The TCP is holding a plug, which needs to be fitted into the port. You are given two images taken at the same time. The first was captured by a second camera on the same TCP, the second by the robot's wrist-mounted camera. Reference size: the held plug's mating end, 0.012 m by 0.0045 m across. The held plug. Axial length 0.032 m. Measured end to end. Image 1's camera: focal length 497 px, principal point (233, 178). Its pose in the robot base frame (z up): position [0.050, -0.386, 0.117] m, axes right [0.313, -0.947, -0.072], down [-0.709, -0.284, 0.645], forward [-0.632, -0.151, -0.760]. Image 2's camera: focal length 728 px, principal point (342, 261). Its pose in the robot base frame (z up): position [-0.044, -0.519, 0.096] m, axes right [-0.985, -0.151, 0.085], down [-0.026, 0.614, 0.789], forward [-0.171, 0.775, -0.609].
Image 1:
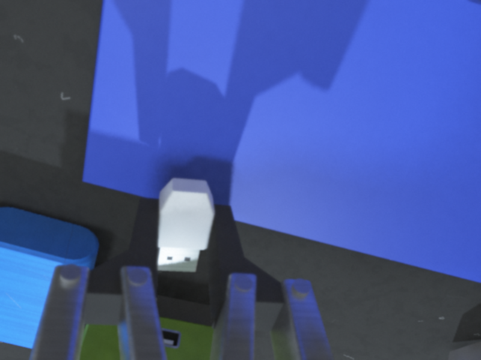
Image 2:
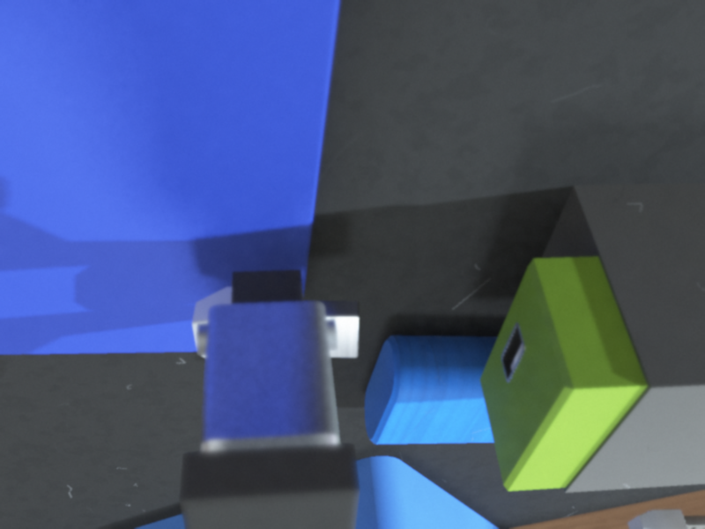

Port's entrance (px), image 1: (159, 336)
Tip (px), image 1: (176, 266)
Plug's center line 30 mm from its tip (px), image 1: (188, 191)
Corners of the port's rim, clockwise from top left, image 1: (143, 326), (179, 333), (176, 346), (140, 339)
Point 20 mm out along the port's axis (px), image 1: (168, 302)
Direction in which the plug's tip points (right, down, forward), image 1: [-0.18, 0.79, 0.58]
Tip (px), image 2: (358, 329)
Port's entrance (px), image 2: (512, 353)
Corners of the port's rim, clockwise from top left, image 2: (517, 324), (523, 347), (507, 380), (502, 358)
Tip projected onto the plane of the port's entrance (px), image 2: (504, 323)
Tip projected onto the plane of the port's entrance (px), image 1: (163, 318)

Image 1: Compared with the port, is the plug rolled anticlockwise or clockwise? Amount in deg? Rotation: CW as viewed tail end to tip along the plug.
Anticlockwise, 10°

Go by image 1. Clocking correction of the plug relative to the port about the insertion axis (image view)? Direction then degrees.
CW 10 deg

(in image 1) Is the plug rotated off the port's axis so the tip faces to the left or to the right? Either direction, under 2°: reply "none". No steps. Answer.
Right

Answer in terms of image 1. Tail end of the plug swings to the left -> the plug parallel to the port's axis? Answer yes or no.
No

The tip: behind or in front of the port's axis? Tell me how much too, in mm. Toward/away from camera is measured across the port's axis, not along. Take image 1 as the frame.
Behind, 6.9 mm

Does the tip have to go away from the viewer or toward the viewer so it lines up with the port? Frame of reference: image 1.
Toward

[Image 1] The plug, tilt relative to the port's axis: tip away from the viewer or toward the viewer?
Toward

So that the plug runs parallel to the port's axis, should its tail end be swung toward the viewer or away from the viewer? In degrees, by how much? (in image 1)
Toward, 5°
